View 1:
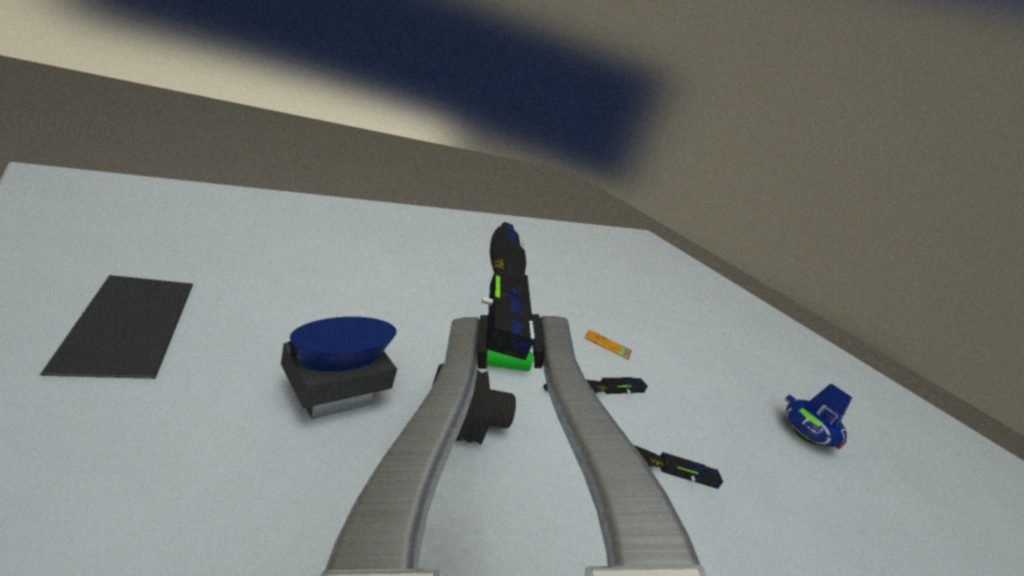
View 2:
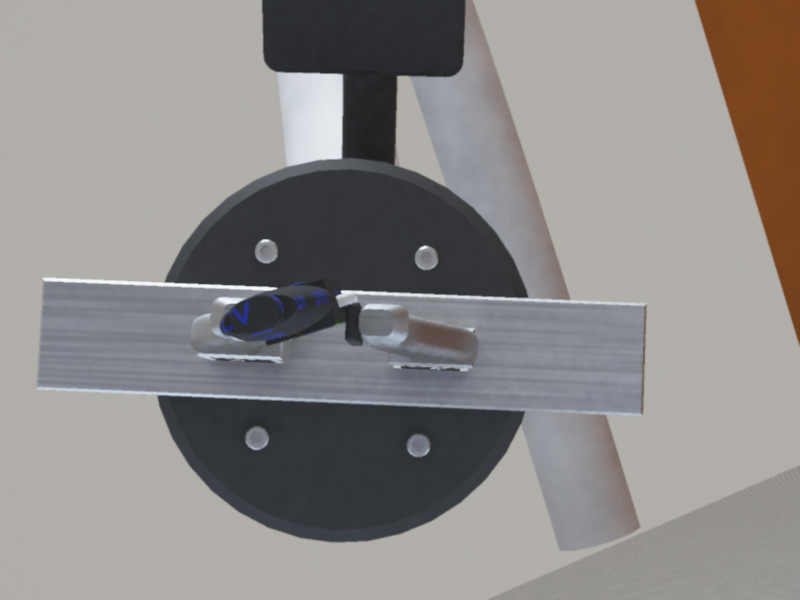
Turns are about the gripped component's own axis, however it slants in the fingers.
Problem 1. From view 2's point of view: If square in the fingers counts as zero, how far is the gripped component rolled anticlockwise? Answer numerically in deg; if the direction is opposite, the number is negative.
20

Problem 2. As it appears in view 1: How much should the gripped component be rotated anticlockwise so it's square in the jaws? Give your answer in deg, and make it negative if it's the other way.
20

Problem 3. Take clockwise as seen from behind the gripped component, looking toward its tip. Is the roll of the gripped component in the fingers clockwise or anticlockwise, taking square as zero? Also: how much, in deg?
Clockwise, 20°

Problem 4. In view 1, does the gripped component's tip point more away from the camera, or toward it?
Away

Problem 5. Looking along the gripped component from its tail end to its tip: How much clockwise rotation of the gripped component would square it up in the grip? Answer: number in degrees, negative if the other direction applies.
-20
